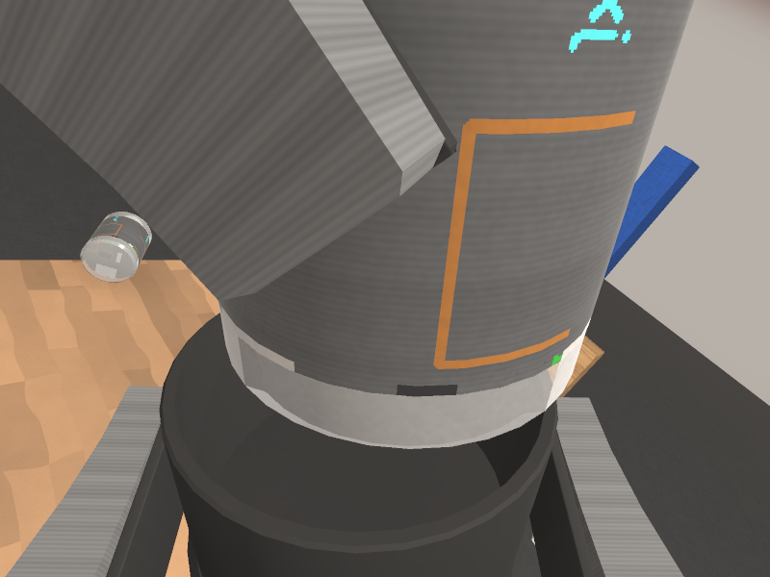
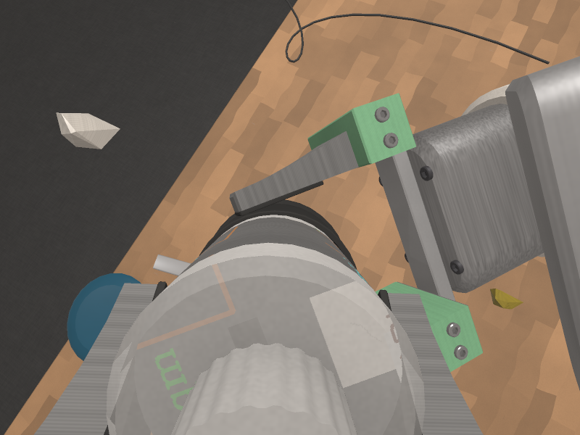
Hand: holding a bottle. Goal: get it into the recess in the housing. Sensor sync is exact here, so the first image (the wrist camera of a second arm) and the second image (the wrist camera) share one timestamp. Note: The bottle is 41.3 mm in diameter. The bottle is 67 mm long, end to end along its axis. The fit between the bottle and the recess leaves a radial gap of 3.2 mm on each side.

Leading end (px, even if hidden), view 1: (399, 327)
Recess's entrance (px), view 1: (363, 364)
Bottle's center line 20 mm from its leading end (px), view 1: (410, 170)
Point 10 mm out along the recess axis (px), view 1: (365, 302)
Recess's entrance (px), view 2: (275, 296)
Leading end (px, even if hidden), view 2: (274, 288)
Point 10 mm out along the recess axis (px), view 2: (275, 307)
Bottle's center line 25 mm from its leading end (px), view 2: (272, 325)
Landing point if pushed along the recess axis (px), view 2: (274, 281)
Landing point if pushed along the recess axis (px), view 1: (395, 371)
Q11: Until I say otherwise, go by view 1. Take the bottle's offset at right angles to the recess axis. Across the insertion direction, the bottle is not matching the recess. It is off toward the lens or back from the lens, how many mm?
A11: Toward the lens, 1.2 mm.
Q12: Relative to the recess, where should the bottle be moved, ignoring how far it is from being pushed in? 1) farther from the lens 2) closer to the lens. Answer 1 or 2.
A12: 1
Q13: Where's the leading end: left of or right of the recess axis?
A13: Right
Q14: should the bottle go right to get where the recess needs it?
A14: no
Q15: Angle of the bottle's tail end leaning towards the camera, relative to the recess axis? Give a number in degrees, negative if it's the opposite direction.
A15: 0
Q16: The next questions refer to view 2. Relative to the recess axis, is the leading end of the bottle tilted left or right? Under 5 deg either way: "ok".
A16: ok
